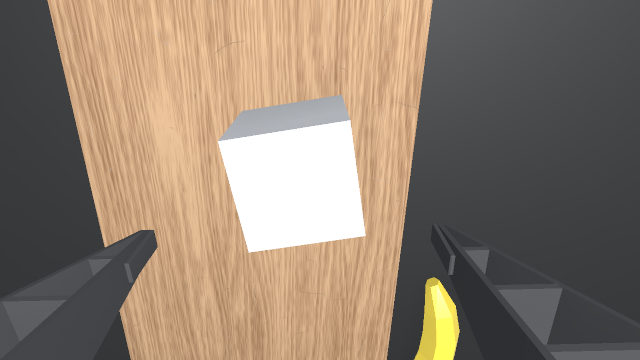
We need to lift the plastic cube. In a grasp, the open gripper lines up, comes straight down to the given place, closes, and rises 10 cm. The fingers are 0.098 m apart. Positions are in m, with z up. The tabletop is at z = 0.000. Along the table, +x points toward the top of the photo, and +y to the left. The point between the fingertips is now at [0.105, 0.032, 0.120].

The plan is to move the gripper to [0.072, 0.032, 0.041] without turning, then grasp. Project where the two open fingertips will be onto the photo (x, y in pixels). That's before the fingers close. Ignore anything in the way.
[219, 212] and [387, 208]

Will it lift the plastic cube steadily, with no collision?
Yes
